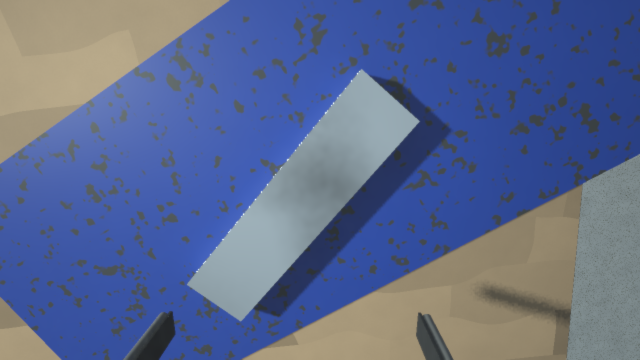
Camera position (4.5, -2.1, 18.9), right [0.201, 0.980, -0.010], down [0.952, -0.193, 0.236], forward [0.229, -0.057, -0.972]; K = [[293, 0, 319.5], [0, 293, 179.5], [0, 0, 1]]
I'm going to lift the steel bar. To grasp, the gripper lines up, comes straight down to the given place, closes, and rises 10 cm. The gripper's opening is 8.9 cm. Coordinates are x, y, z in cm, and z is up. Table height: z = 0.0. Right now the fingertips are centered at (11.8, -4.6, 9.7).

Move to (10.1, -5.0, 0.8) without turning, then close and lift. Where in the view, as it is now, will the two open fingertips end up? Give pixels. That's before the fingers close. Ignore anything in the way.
(227, 204) and (364, 205)

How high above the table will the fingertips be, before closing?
0.8 cm

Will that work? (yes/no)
no

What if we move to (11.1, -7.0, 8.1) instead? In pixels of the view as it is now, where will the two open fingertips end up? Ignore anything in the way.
(133, 292) and (345, 293)

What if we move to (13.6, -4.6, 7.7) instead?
(209, 324) and (407, 325)
